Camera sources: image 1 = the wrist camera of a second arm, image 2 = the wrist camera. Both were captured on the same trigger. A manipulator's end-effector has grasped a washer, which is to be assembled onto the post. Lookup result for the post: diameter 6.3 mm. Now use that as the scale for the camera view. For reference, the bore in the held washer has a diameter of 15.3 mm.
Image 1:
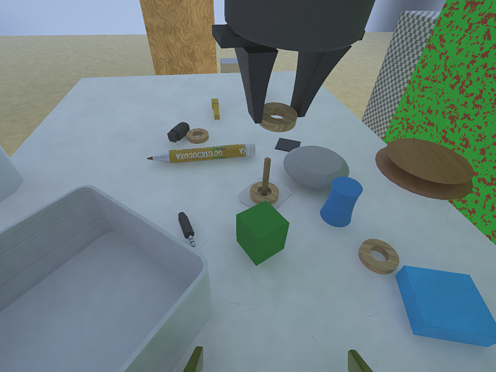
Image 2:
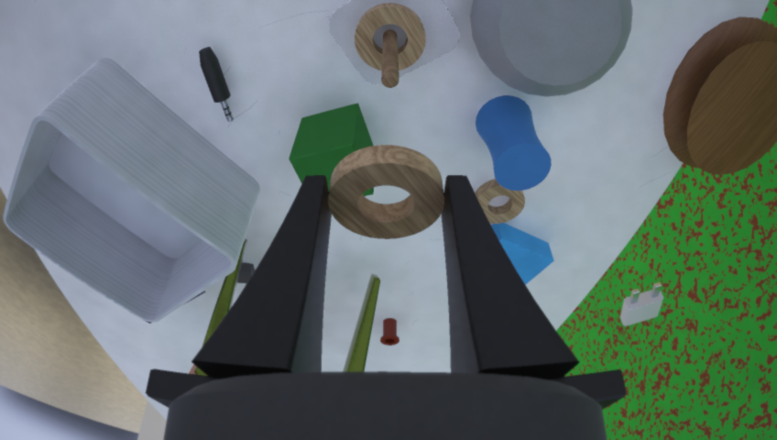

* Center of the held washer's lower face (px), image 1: (276, 120)
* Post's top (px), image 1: (267, 158)
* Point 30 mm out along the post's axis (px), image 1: (270, 130)
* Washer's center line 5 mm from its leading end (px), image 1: (277, 115)
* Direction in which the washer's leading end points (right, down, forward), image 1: [-0.07, 0.66, 0.75]
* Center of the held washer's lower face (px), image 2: (386, 186)
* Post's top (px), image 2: (390, 81)
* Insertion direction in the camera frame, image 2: [0.00, -0.71, 0.71]
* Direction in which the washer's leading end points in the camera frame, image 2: [0.00, -0.78, 0.62]
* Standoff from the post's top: 44.4 mm
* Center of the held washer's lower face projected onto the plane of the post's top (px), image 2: (387, 107)
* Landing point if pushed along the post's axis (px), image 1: (271, 164)

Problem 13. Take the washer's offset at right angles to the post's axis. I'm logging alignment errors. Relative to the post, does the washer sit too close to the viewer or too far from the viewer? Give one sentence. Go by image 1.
It sits too close to the viewer.

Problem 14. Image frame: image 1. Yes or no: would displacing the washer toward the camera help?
No

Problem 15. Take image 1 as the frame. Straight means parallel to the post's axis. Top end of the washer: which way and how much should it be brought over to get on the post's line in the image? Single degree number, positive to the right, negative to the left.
-3°

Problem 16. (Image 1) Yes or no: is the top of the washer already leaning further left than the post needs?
no

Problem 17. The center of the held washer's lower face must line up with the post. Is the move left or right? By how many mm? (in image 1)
Left, 3.8 mm

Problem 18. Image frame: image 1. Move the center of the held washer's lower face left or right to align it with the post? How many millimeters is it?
Left, 3.8 mm

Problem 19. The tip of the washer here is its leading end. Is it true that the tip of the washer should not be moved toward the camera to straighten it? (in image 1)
No

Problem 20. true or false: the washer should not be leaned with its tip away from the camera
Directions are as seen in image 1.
true
